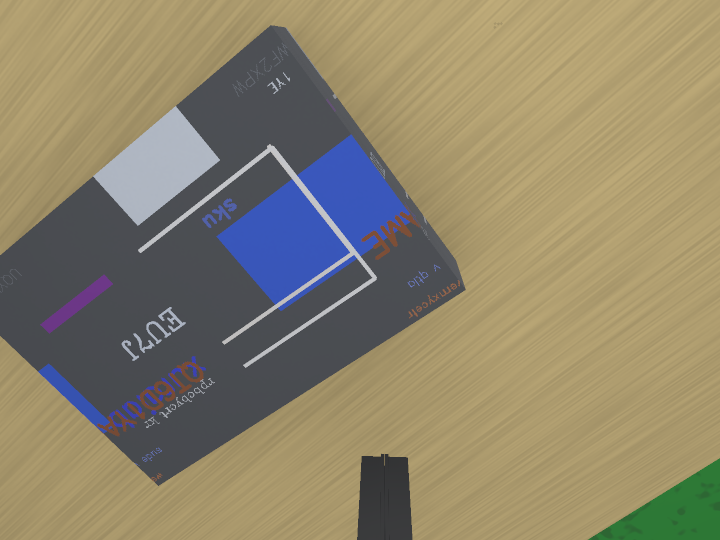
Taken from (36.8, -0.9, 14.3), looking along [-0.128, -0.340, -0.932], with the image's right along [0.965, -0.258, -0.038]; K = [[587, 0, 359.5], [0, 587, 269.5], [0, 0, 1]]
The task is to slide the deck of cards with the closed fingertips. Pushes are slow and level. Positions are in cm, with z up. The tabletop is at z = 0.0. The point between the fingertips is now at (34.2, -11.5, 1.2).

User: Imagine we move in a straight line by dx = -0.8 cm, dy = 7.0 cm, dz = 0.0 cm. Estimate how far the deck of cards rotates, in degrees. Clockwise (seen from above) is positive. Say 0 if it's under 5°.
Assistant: -29
